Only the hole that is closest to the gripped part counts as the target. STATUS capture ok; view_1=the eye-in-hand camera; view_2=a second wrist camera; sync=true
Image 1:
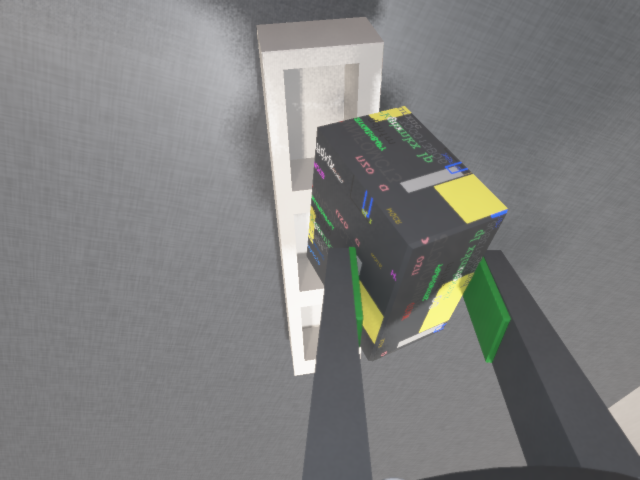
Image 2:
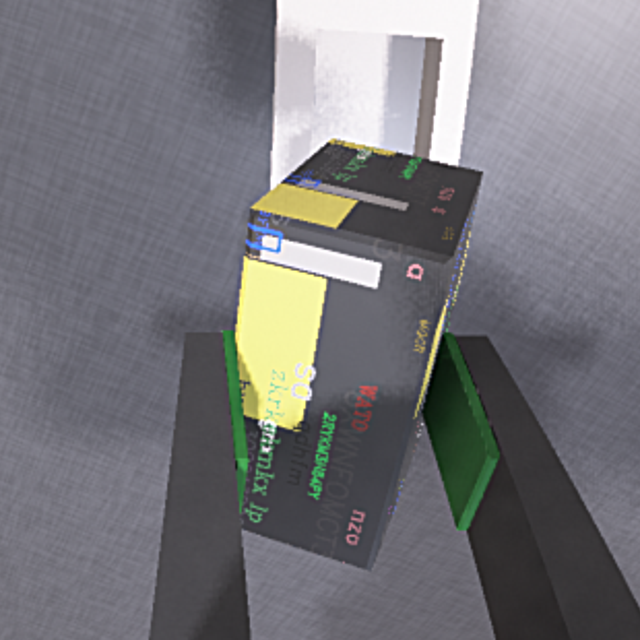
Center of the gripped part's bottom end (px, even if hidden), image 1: (348, 187)
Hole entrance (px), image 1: (322, 133)
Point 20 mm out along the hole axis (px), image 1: (331, 160)
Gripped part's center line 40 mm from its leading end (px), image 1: (419, 281)
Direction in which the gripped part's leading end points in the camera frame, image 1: [-0.44, -0.70, 0.56]
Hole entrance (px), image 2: (371, 146)
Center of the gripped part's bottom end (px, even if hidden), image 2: (382, 291)
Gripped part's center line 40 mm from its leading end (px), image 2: (327, 391)
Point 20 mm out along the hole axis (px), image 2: (377, 183)
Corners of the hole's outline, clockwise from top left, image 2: (317, 28), (443, 38), (416, 252), (304, 245)
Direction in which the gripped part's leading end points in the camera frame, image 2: [0.42, -0.40, 0.81]
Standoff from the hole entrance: 49 mm
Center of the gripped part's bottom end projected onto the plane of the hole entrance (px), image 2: (367, 179)
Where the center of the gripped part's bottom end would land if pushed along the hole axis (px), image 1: (322, 113)
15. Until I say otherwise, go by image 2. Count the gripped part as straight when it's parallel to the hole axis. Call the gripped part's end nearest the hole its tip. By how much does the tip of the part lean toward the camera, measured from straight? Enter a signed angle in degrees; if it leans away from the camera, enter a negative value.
-12°
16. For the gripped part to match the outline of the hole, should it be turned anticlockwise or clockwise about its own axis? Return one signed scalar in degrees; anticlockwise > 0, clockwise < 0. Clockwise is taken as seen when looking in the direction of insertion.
3
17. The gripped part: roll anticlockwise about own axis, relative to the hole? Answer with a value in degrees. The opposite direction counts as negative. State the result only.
-3
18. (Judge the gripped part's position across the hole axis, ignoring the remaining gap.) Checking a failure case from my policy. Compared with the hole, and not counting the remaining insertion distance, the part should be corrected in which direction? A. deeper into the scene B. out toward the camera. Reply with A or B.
B
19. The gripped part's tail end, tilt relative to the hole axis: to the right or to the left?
Left
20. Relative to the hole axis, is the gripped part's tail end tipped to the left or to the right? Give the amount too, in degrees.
Left, 14°
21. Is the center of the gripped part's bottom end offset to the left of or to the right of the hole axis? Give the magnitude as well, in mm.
Left, 2 mm
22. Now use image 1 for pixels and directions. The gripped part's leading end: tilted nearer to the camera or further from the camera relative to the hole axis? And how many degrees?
Nearer, 13°
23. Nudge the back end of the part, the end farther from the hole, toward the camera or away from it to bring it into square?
Toward the camera
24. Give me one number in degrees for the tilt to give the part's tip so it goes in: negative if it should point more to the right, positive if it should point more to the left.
-14°
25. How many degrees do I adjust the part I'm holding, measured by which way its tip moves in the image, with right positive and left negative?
14°
